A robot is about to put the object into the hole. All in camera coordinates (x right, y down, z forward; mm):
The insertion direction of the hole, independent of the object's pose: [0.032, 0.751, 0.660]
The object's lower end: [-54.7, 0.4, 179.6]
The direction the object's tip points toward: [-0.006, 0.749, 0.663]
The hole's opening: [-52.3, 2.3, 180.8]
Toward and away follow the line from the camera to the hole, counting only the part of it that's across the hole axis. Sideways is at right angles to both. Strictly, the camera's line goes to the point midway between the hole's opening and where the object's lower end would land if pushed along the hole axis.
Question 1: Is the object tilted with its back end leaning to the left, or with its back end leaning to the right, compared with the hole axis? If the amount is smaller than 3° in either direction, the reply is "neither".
neither
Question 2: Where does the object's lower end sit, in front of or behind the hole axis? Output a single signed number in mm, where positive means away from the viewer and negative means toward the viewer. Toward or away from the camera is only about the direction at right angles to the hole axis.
1.3
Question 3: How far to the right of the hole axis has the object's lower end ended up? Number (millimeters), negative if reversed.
-2.0
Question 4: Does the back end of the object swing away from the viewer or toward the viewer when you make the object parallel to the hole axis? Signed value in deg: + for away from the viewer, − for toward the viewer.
1
